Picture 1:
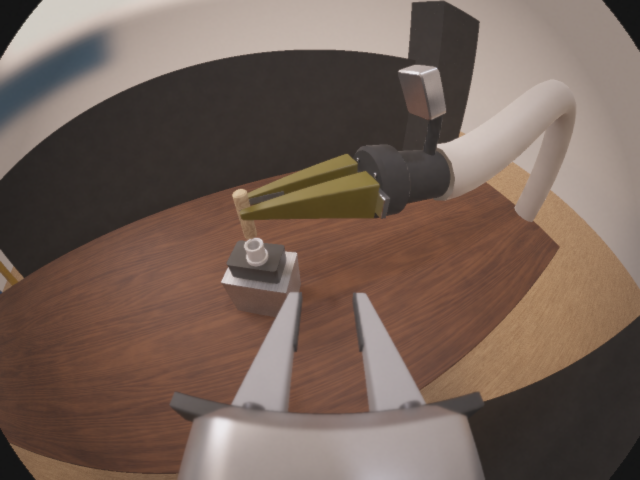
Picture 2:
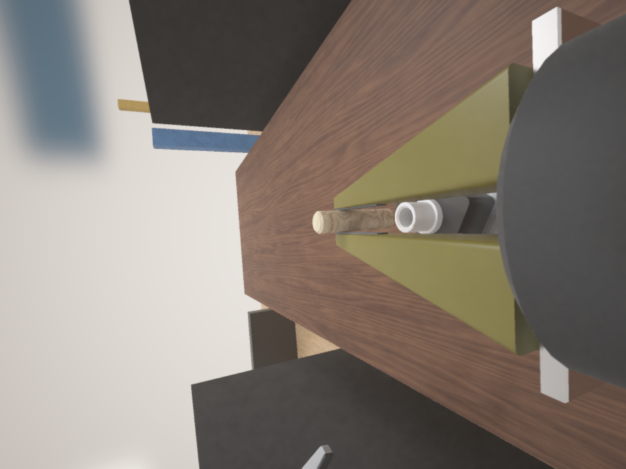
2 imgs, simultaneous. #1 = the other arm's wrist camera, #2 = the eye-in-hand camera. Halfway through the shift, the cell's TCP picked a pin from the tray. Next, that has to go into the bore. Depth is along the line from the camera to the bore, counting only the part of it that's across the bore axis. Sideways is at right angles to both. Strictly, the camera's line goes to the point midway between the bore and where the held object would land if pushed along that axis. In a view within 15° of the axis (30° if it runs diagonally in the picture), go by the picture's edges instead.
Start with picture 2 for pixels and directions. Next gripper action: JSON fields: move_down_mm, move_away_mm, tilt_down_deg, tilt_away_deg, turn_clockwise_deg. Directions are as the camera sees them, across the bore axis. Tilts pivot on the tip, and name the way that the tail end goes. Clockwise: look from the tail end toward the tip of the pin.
{"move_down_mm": -0.2, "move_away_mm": 0.0, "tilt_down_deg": 0, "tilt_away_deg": 0, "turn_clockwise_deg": 0}
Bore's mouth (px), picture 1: [253, 244]
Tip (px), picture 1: [251, 235]
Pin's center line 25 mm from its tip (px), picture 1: [245, 216]
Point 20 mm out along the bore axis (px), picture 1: [249, 229]
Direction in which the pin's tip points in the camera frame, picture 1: [0.00, 0.69, 0.72]
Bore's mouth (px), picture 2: [404, 217]
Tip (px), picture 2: [389, 218]
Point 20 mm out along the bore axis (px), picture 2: [378, 218]
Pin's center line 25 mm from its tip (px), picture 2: [355, 220]
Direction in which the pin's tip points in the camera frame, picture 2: [0.91, -0.07, 0.41]
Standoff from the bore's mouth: 11.9 mm
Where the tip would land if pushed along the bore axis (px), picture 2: [404, 217]
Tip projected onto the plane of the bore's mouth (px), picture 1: [253, 244]
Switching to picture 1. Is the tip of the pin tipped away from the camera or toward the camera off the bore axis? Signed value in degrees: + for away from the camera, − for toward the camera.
0
